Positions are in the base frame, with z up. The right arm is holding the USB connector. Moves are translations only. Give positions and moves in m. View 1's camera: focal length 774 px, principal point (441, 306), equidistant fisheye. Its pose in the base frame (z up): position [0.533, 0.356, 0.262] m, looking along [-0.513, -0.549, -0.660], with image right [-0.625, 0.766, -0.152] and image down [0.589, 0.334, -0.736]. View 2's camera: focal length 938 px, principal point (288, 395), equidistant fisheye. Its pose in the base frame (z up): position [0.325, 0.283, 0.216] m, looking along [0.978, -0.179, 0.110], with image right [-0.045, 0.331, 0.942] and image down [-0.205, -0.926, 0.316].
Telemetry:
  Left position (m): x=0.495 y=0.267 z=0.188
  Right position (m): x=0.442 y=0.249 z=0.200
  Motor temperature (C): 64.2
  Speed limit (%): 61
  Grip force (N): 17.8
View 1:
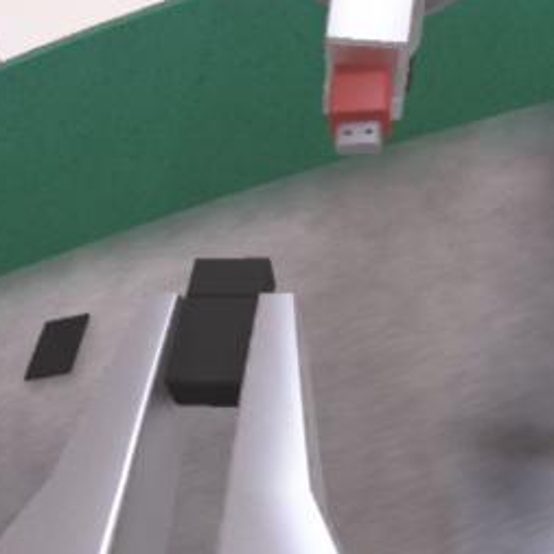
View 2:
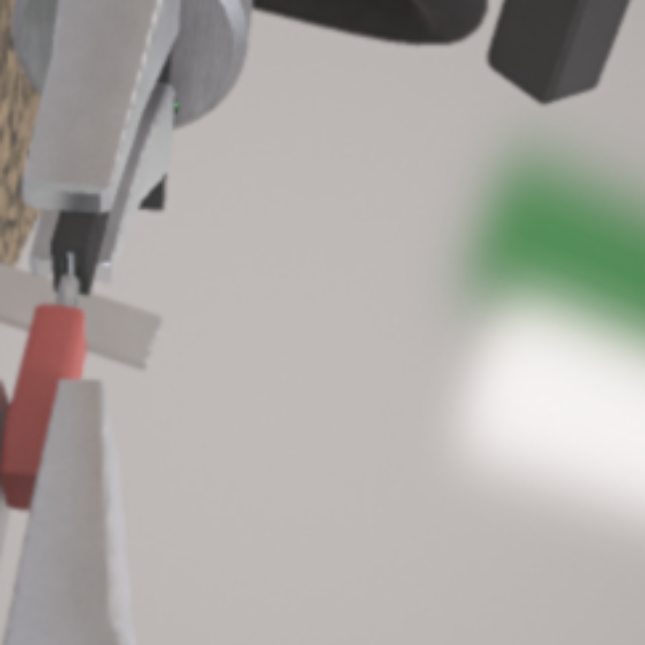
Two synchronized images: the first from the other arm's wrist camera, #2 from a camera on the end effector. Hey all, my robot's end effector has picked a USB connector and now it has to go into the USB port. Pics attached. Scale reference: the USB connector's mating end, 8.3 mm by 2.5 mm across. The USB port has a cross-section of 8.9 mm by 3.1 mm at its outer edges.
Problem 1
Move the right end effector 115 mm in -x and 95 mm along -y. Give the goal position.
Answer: x=0.327 y=0.154 z=0.200
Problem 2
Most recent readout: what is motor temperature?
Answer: 64.2 C
